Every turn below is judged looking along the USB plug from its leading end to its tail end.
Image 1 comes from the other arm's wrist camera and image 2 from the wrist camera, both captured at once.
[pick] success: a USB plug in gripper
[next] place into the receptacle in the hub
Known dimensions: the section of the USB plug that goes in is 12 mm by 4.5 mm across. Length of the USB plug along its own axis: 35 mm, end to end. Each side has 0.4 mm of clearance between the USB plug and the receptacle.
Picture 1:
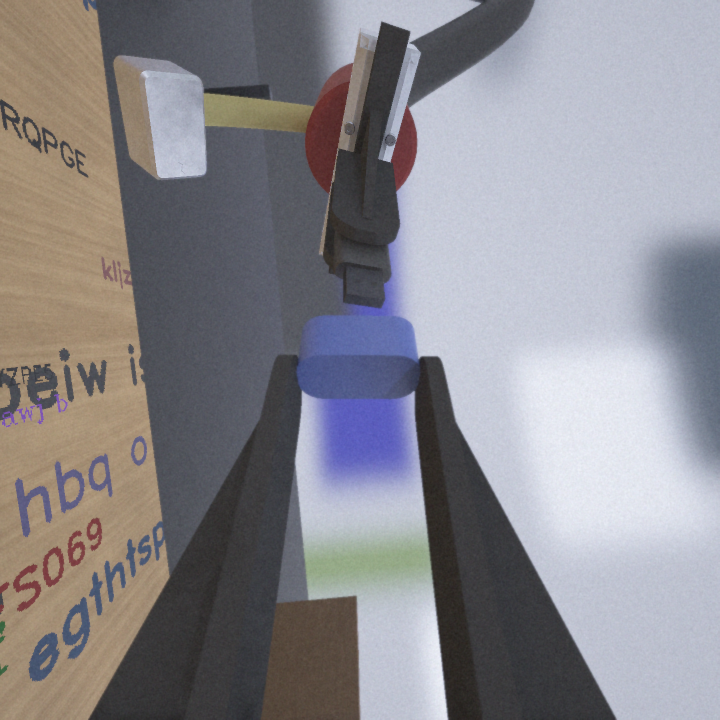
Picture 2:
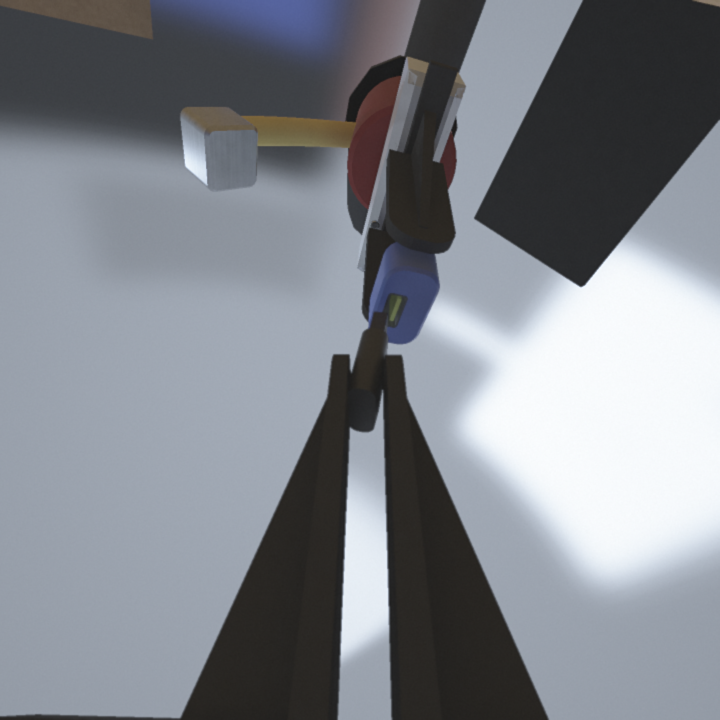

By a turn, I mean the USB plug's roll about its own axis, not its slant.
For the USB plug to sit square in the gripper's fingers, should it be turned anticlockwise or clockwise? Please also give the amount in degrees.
0°
